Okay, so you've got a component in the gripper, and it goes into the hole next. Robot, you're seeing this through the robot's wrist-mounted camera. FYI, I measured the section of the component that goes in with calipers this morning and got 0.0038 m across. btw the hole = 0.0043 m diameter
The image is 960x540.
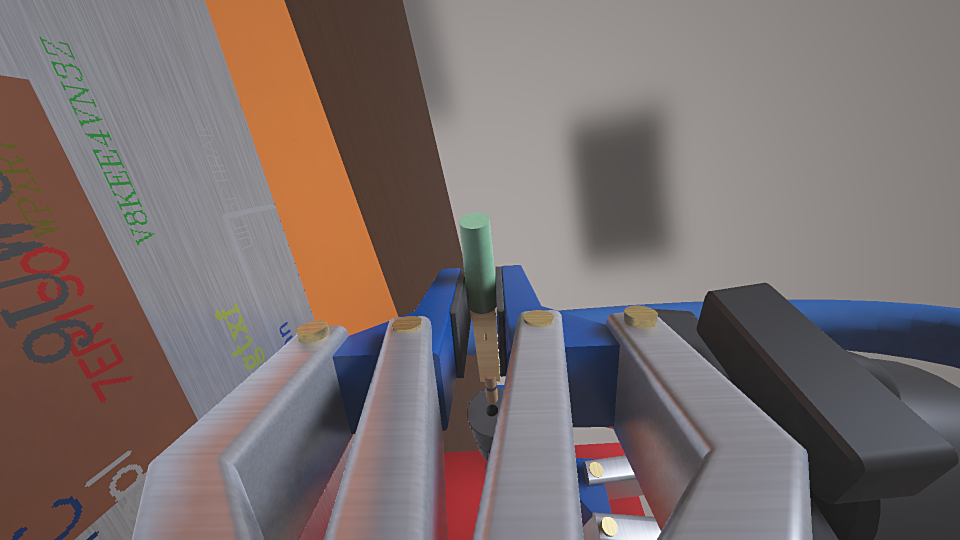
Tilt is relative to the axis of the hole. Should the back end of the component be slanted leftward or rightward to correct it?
It should be slanted leftward.

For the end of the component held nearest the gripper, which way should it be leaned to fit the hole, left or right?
left

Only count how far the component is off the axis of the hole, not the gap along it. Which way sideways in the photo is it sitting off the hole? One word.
right

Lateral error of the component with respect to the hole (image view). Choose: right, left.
Right
